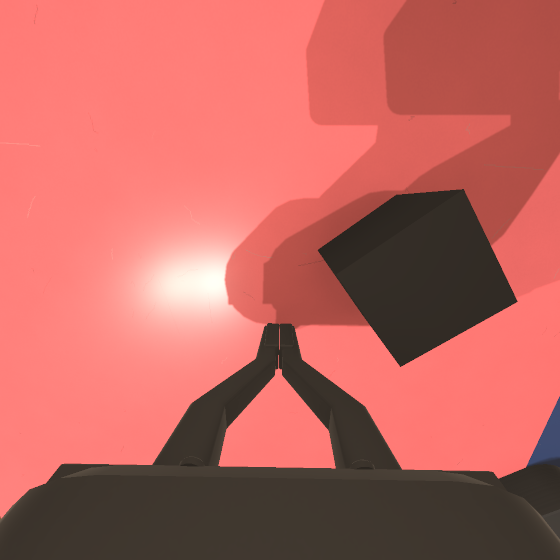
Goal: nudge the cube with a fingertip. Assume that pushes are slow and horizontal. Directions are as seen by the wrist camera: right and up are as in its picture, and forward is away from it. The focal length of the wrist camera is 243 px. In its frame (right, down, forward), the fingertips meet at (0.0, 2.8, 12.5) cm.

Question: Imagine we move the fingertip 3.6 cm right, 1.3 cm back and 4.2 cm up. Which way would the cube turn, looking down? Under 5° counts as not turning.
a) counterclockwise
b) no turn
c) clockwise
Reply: c
